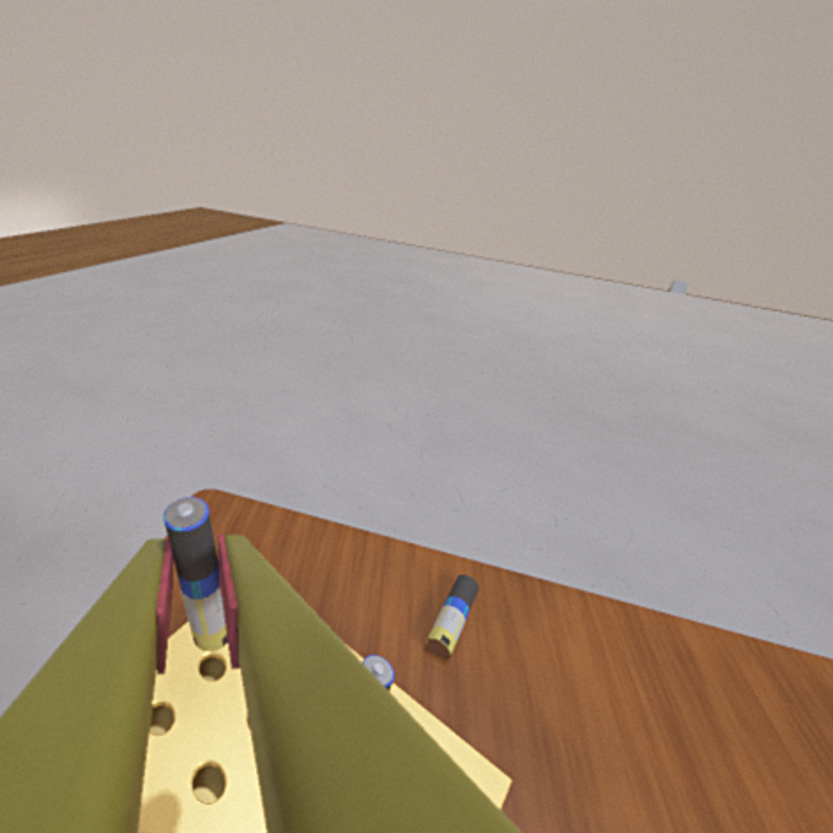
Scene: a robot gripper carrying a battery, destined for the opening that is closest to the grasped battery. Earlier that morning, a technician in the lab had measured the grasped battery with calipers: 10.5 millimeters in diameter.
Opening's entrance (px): [208, 781]
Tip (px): [211, 633]
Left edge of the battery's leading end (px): [193, 635]
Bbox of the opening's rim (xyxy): [192, 761, 225, 802]
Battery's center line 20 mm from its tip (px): [201, 583]
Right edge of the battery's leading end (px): [230, 631]
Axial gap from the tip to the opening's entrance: 71.2 mm
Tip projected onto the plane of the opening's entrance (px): [210, 769]
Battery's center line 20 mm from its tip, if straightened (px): [212, 582]
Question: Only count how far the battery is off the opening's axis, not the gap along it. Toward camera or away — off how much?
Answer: 3.1 mm away from the camera.
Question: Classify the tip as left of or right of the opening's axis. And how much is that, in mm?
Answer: 0.5 mm right
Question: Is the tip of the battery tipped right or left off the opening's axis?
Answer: Right
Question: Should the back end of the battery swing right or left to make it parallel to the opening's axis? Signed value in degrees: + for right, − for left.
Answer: 8
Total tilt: 8°
